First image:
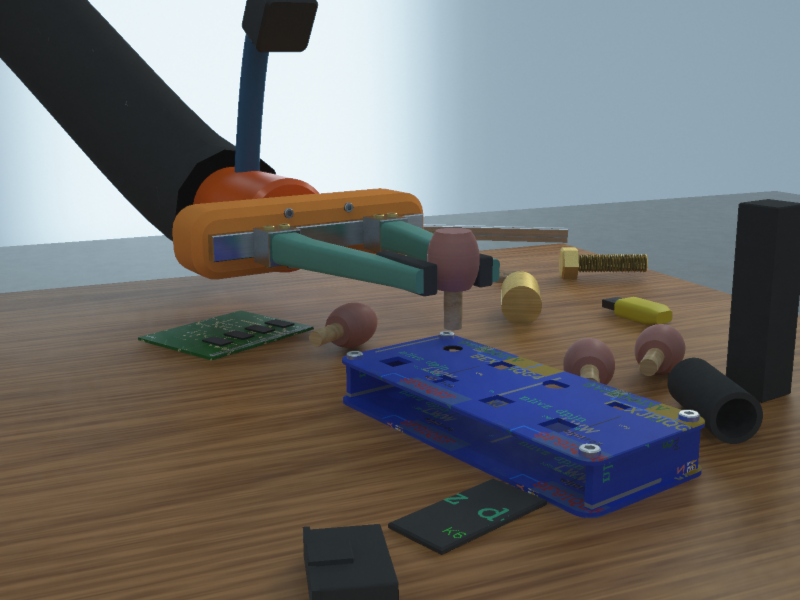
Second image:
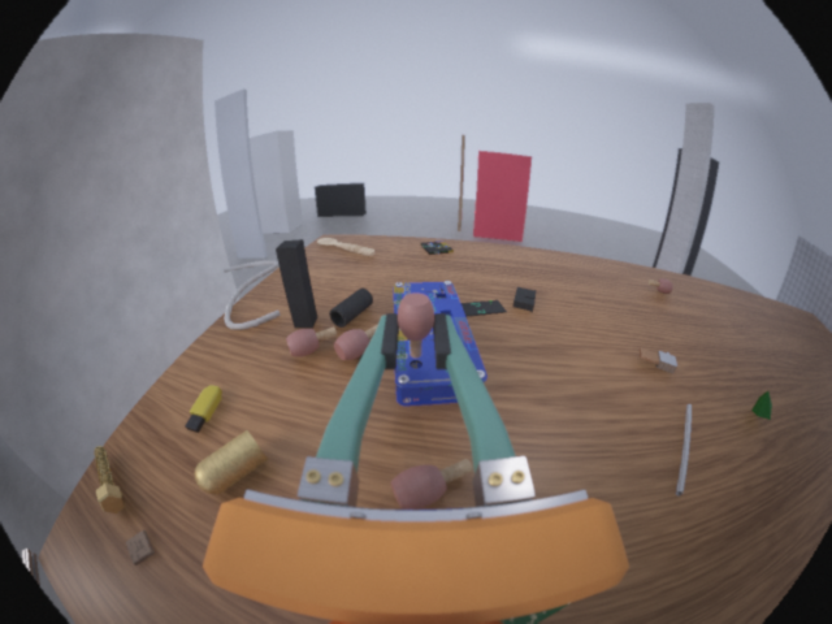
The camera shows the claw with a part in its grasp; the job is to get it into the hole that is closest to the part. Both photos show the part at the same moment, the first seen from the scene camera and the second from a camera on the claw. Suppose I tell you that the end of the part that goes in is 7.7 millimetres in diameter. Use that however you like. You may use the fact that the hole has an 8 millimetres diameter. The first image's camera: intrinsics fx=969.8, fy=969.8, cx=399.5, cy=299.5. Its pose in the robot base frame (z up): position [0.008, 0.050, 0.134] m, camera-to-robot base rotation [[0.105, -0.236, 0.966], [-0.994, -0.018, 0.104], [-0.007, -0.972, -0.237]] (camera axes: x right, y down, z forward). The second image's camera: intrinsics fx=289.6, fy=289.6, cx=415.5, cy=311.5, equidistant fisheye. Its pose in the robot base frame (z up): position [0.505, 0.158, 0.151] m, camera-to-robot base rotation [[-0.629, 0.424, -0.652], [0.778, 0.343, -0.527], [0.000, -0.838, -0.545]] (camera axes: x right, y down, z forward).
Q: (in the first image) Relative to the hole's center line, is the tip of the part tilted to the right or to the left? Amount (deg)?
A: 0.0°
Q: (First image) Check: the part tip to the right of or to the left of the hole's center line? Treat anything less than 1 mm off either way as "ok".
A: ok
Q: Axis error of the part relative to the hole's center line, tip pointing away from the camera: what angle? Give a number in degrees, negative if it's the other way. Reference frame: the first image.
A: 0.0
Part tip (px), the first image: (452, 327)
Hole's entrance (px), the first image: (452, 348)
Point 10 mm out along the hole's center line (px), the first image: (452, 325)
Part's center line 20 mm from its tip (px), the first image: (453, 280)
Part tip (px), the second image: (416, 354)
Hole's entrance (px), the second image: (416, 364)
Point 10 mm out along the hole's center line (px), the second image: (416, 352)
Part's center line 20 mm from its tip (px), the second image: (416, 329)
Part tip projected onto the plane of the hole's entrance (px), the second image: (416, 364)
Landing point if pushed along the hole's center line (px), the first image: (452, 348)
